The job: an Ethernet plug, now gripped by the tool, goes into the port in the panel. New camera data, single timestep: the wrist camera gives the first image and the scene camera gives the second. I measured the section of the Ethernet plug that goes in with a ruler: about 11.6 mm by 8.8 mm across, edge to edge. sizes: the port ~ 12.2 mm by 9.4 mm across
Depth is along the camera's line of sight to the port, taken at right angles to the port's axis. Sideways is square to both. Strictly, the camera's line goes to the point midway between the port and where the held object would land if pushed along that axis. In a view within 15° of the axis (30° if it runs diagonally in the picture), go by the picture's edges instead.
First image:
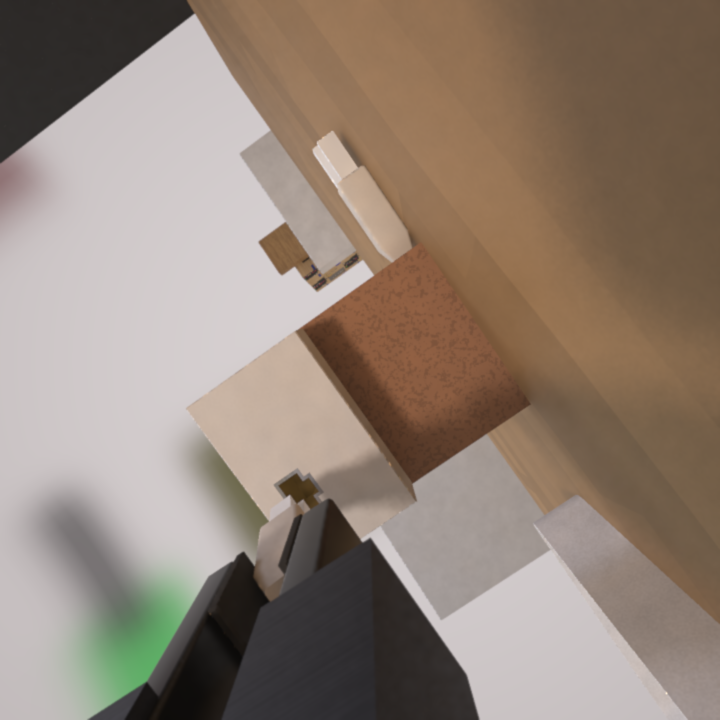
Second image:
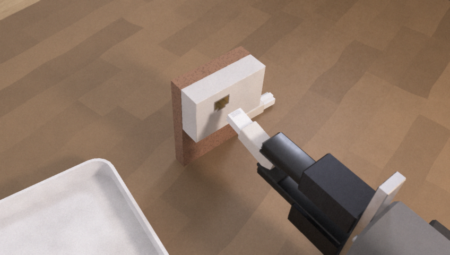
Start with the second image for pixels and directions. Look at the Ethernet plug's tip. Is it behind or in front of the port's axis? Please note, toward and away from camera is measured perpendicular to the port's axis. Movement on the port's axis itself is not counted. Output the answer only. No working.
in front
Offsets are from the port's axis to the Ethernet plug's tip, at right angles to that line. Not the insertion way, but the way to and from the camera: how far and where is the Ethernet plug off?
1.4 mm too close to the camera
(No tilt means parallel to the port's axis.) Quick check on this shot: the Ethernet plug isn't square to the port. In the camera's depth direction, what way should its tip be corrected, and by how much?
Away from the camera, 9°
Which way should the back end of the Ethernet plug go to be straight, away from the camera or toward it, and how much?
Toward the camera, 9 degrees.
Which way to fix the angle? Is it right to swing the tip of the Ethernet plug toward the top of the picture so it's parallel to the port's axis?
no
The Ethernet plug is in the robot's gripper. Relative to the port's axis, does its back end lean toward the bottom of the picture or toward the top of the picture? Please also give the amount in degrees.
down, 7°
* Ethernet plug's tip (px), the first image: (292, 517)
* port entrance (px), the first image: (298, 494)
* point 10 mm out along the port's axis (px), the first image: (294, 507)
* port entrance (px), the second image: (221, 102)
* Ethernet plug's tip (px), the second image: (232, 113)
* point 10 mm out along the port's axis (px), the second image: (230, 110)
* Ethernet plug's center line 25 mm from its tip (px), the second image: (255, 139)
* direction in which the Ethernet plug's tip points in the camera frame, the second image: [-0.61, -0.72, 0.34]
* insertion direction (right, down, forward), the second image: [-0.64, -0.60, 0.48]
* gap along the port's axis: 13.9 mm
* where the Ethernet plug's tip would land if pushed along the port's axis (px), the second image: (220, 102)
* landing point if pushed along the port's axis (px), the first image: (298, 499)
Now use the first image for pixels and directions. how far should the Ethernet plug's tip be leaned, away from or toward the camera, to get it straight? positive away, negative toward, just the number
-9°
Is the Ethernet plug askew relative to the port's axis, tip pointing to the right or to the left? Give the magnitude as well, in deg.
left, 7°
